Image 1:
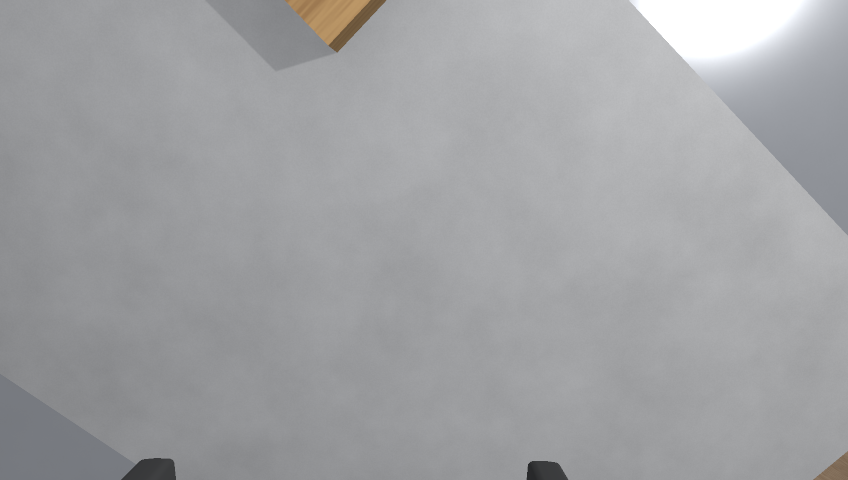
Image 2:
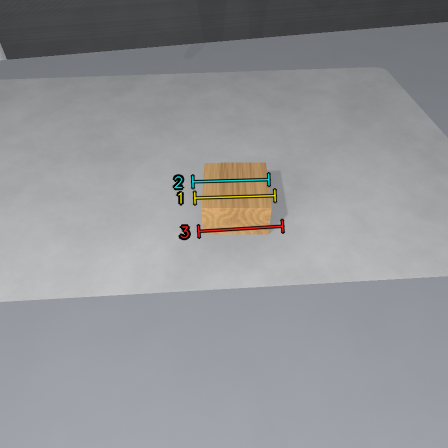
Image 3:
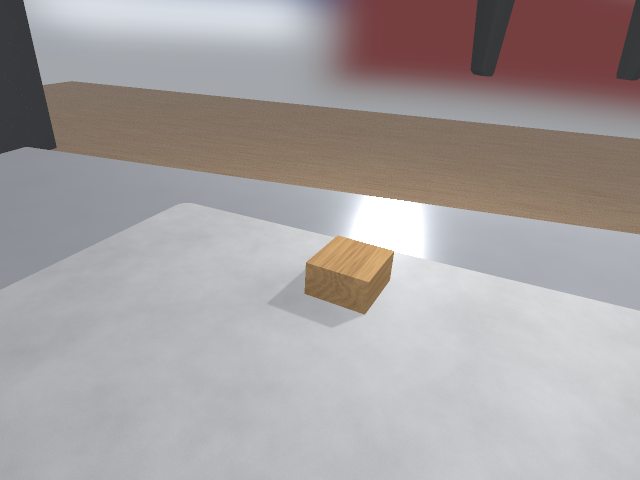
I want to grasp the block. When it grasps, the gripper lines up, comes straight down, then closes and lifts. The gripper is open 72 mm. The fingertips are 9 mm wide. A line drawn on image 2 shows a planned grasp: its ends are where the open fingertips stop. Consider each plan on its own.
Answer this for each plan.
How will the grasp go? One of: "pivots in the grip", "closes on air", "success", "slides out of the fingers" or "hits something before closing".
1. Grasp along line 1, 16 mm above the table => success
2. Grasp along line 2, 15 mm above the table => success
